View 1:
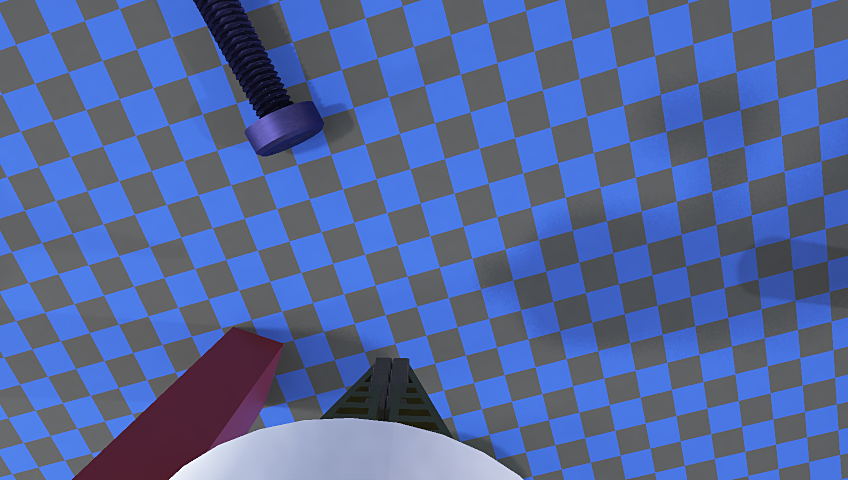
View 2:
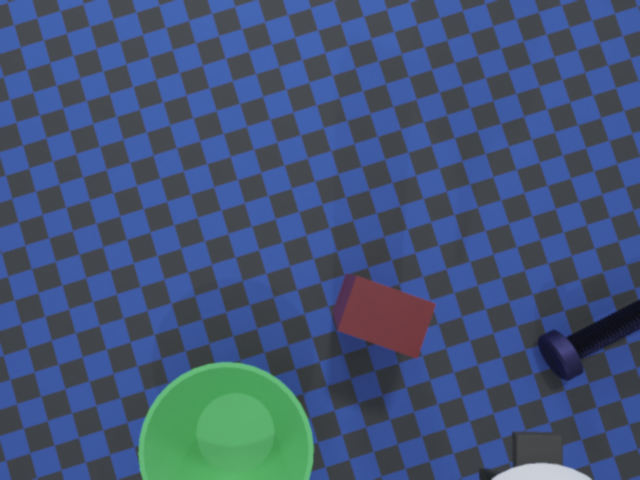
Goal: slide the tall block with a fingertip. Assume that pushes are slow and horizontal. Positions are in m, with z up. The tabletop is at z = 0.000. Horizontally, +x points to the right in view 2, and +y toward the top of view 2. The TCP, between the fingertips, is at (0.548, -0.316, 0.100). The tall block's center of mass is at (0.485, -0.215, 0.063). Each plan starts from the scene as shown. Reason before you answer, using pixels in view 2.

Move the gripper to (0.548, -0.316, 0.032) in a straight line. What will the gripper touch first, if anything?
Path of the gripper's tip: (484, 478) to (455, 440)
Height above the table: 0.100 m to 0.032 m
Nothing is in the way.
Answer: Nothing

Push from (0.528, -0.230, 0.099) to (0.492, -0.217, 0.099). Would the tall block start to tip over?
Center of mass: (375, 308)
Path: (450, 337) to (392, 316)
The push is 0.099 m up, and the edge of the base is 0.024 m past the center of mass.
Tipping takes table friction over about 0.2, and most tables have more.
Answer: Yes.

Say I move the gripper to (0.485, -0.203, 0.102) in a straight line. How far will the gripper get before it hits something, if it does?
Path of the gripper's tip: (484, 478) to (381, 293)
Height above the table: 0.100 m to 0.102 m
After 0.080 m, a finger hits the tall block at (421, 347).
Answer: About 0.080 m
